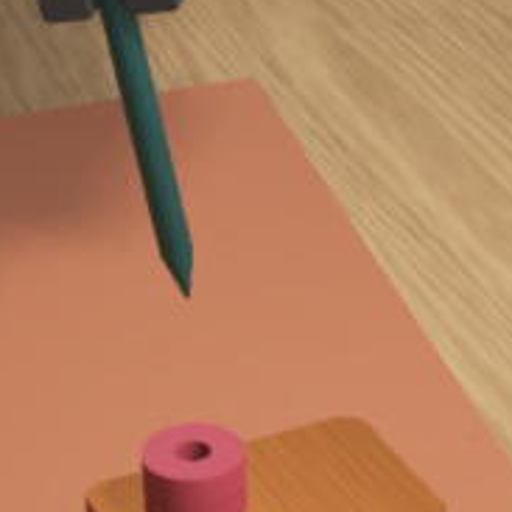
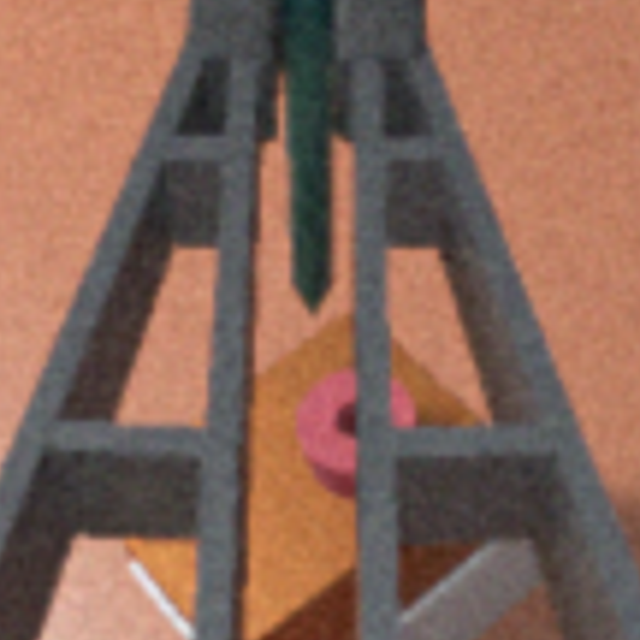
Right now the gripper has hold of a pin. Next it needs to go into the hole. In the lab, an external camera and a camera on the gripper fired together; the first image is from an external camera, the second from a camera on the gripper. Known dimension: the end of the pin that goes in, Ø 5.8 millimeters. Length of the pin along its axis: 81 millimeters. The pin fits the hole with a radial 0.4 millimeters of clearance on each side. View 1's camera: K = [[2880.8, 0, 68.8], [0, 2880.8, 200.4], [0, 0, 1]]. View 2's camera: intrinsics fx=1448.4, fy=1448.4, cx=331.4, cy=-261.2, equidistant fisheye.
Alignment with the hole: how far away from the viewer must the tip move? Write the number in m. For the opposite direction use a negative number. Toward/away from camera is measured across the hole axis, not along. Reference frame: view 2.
-0.0002
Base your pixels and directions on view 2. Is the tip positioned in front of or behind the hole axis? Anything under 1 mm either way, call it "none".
none
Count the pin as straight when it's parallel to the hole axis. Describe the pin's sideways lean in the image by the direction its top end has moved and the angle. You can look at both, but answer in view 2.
Right, 10°
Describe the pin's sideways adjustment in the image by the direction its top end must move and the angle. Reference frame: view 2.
Left, 10°
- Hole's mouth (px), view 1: x=193, y=451
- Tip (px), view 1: x=187, y=297
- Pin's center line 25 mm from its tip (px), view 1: x=155, y=166
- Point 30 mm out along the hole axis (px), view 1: x=185, y=302
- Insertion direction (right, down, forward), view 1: [0.07, 0.88, 0.47]
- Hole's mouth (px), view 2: x=354, y=419
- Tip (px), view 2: x=313, y=314
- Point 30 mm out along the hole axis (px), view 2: x=318, y=318
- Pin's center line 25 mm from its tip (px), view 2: x=311, y=206
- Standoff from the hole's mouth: 0.0311 m
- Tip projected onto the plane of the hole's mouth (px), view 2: x=351, y=419
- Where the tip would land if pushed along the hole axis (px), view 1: x=196, y=451
